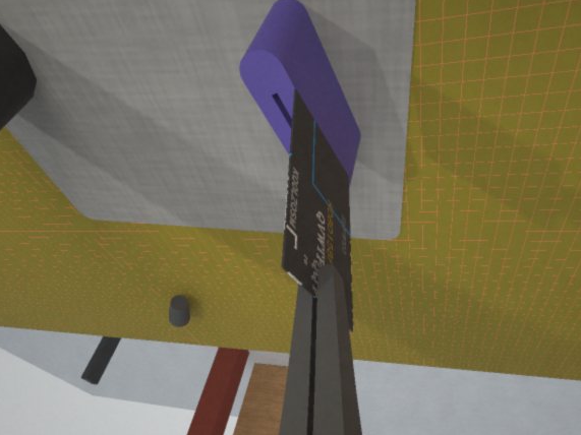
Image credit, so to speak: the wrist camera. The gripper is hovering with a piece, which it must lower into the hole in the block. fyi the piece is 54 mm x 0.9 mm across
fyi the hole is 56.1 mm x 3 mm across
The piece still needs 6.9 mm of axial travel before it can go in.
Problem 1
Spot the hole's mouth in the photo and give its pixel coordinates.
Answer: (303, 145)

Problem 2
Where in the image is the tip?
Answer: (324, 137)

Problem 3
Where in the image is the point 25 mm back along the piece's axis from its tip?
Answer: (324, 177)

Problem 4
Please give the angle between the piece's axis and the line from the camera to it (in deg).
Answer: 40

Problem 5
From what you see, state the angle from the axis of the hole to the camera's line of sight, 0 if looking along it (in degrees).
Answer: 40

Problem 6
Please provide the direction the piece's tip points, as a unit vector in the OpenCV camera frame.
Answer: [0.01, -0.87, 0.49]

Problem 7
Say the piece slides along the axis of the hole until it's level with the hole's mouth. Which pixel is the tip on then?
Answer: (327, 128)

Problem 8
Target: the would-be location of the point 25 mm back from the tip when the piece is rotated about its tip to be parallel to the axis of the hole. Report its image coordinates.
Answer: (313, 174)

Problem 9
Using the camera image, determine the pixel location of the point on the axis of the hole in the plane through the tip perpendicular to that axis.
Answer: (300, 154)

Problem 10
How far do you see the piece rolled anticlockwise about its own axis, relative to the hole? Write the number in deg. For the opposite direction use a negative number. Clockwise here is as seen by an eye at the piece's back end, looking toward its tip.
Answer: 0

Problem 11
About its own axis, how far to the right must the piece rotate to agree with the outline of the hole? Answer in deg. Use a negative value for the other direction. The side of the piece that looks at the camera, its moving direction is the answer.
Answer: 0

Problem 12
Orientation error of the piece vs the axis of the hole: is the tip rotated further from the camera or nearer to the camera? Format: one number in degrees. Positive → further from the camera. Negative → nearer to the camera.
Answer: 0

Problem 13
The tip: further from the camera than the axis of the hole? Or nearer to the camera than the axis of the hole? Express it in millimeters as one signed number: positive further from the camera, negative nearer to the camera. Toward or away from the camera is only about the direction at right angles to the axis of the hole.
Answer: -13.8

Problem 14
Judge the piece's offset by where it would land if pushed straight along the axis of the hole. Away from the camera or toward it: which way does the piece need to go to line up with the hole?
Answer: away

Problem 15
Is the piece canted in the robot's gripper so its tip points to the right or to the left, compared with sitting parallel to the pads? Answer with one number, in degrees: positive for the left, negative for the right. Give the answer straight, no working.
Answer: -5

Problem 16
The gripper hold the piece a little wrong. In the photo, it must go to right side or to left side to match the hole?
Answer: Left side

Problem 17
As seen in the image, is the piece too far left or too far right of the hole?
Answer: Too far right

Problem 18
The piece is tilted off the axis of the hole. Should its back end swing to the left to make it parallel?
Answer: Yes

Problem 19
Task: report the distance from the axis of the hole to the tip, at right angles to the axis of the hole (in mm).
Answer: 16.1
